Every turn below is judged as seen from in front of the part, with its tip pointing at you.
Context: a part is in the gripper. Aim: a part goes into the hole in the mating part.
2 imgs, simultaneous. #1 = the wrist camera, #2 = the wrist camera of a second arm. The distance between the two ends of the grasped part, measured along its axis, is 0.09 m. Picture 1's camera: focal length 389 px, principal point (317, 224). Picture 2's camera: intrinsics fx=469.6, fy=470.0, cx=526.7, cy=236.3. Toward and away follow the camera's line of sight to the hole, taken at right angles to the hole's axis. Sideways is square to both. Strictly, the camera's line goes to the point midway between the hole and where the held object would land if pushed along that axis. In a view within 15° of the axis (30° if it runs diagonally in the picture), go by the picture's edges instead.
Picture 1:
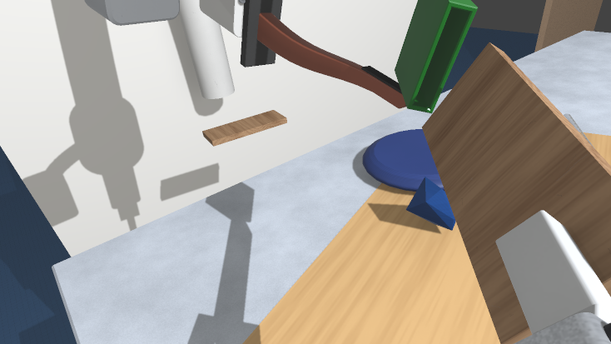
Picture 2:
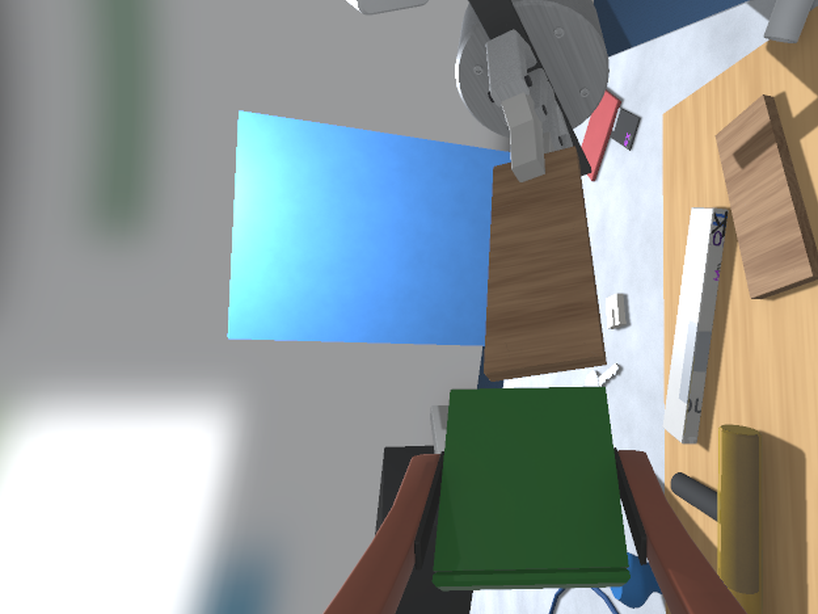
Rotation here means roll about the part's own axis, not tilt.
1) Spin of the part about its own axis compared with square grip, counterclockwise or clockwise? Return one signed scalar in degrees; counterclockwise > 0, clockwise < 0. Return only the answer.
-8
